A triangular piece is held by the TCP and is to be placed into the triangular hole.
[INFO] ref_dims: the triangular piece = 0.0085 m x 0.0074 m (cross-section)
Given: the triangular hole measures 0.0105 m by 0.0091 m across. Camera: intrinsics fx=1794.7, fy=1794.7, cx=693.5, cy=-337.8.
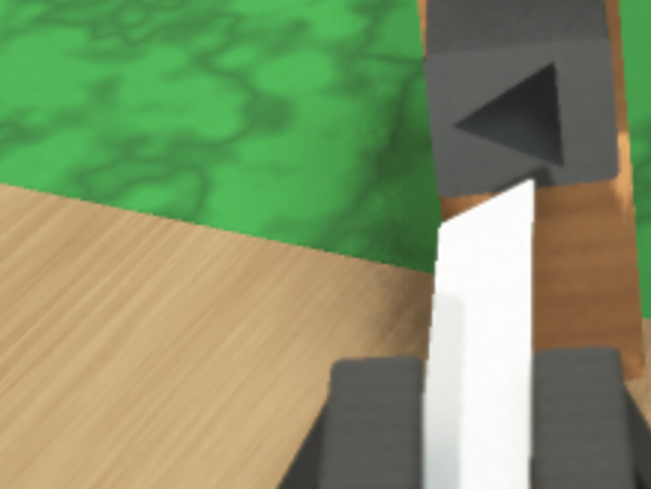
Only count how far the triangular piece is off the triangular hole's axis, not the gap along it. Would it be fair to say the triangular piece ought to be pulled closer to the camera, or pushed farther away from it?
pulled
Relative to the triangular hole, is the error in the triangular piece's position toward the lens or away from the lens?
Away from the lens
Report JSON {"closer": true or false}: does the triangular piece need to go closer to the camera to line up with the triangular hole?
{"closer": true}
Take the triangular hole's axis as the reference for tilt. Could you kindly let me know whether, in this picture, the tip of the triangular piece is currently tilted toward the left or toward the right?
The tip is tilted toward the right.
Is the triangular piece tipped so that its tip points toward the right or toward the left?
Its tip points toward the right.
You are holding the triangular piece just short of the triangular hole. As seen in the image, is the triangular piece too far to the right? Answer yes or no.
No
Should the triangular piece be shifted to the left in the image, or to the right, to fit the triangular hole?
It should be shifted to the right.
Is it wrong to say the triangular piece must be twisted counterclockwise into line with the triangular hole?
No
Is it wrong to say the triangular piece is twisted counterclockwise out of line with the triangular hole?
Yes
